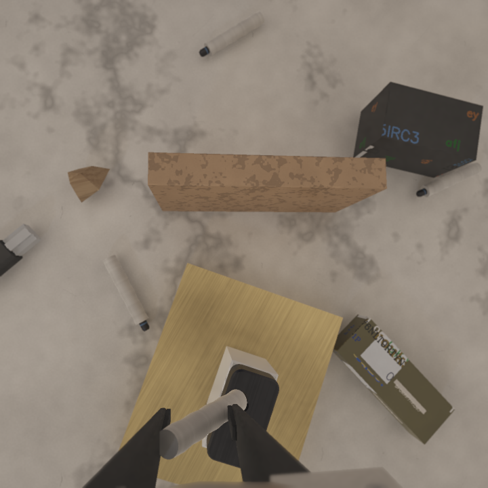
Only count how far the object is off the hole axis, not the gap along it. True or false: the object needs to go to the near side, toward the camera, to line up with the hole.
False

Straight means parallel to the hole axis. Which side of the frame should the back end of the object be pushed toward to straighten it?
Right

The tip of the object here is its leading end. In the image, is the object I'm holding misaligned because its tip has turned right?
Yes

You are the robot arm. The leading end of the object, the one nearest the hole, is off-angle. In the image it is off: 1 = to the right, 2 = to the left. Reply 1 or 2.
1

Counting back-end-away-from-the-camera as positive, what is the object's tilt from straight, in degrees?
-14 degrees

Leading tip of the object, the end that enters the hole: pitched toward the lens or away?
Away
